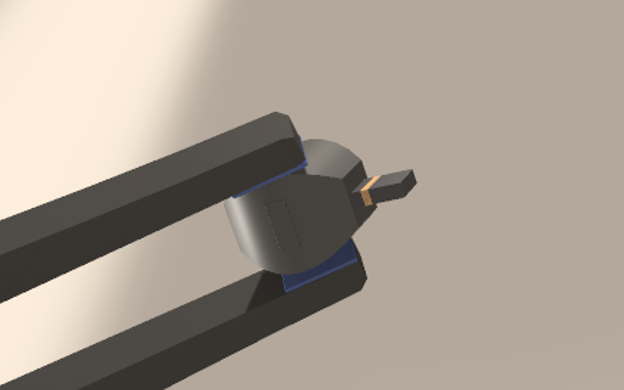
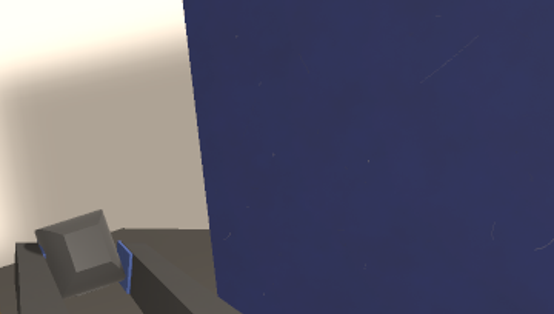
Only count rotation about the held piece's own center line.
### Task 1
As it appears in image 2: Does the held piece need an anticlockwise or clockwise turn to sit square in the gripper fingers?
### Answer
clockwise
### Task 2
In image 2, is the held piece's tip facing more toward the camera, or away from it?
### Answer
away
